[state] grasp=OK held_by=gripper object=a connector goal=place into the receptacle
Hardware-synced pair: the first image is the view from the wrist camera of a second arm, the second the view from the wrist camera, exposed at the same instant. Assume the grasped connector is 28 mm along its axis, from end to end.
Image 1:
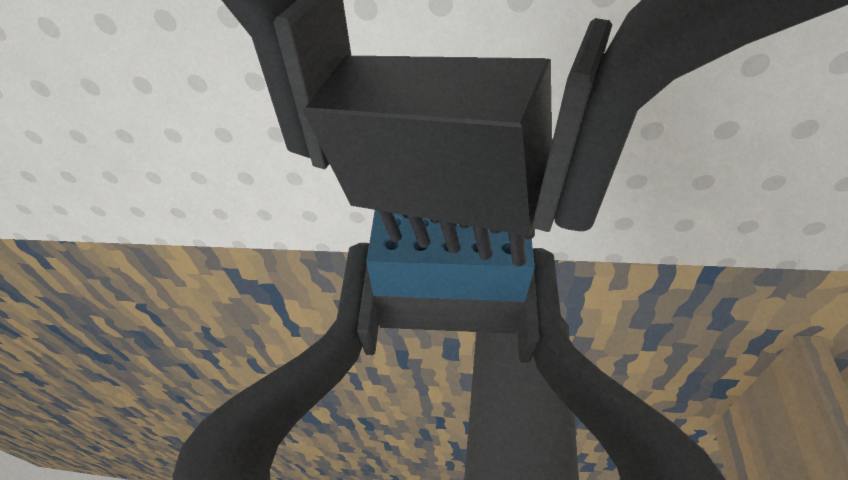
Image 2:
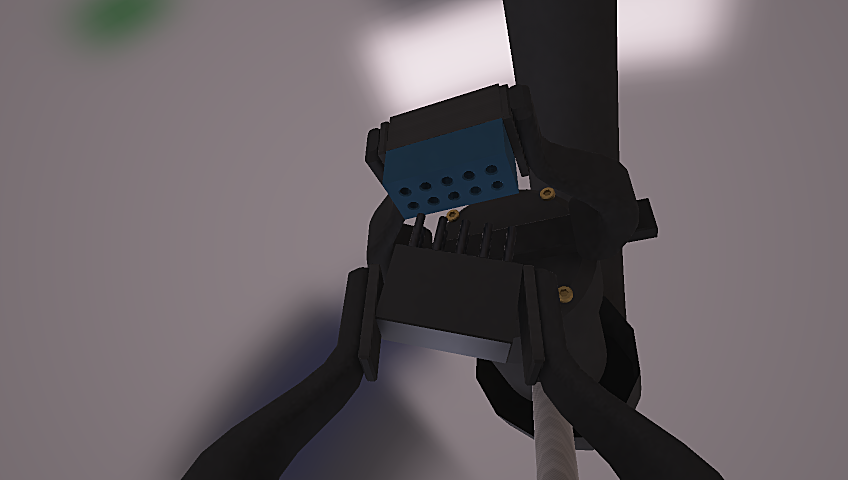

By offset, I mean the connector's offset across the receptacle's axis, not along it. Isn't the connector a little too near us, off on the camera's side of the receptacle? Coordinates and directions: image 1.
Yes
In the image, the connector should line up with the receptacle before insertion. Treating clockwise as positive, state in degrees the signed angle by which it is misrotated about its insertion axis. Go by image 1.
+19°
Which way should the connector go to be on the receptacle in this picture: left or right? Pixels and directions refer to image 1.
left
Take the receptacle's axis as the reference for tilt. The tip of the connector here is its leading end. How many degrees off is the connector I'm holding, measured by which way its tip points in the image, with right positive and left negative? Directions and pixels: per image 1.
11°
